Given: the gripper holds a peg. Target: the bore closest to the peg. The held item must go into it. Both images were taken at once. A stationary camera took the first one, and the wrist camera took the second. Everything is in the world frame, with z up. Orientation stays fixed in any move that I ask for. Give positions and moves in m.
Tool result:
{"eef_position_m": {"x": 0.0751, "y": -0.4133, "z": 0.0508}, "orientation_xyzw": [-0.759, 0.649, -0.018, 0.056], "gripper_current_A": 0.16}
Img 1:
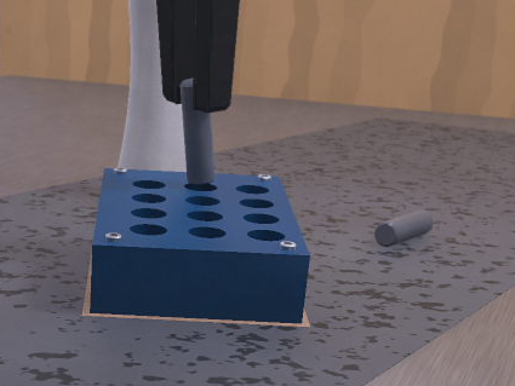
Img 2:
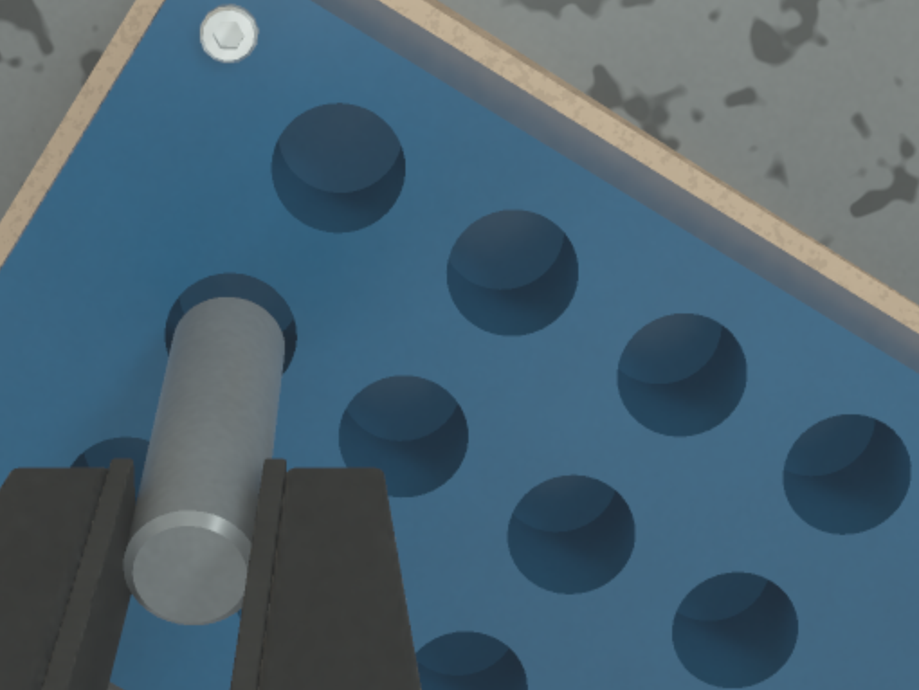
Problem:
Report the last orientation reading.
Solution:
[-0.759, 0.649, -0.018, 0.056]

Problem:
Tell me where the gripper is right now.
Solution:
{"x": 0.0751, "y": -0.4133, "z": 0.0508}

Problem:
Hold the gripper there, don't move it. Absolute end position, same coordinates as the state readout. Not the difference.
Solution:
{"x": 0.0751, "y": -0.4133, "z": 0.0508}
